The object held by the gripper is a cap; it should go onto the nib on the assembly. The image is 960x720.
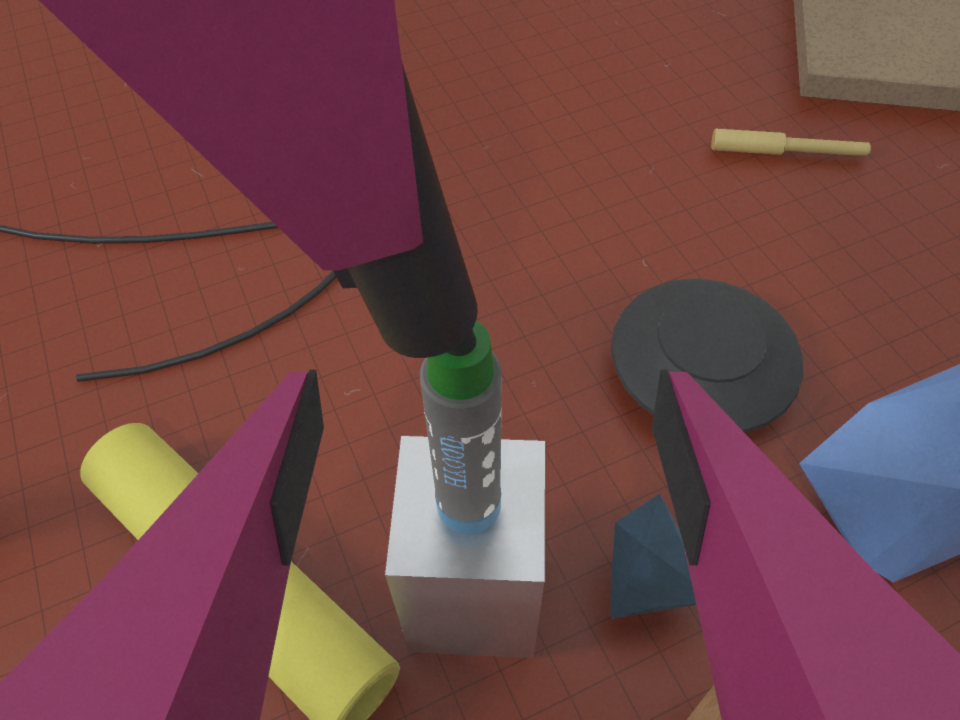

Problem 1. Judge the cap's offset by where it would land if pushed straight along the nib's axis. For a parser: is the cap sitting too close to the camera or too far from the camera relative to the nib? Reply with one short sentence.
It is too close to the camera.
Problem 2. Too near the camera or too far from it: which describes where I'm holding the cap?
Too near the camera.
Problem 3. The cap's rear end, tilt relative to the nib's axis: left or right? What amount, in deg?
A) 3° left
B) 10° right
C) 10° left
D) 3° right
C
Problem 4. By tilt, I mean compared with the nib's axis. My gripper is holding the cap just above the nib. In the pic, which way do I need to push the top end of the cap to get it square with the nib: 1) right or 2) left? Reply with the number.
1
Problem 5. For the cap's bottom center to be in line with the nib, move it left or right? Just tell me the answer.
Right
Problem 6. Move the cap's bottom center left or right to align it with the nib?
Right
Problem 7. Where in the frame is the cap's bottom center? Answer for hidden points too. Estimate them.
[428, 316]
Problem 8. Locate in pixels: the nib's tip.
[457, 320]
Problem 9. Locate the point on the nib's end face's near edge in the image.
[458, 328]
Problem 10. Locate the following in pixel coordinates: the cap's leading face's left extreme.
[379, 325]
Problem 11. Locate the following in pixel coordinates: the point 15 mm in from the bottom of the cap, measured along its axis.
[404, 258]
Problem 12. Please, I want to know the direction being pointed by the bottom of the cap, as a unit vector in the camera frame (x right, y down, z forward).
[0.18, 0.53, 0.83]
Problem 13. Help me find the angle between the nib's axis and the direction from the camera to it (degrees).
37°
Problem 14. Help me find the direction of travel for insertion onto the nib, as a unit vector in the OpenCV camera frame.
[0.01, 0.57, 0.82]
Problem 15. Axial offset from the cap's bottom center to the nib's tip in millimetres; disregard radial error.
3.9 mm
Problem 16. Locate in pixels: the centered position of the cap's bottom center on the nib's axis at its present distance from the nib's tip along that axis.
[456, 305]
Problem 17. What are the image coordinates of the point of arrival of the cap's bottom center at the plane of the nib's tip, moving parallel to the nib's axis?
[429, 330]
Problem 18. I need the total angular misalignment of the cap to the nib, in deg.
10°
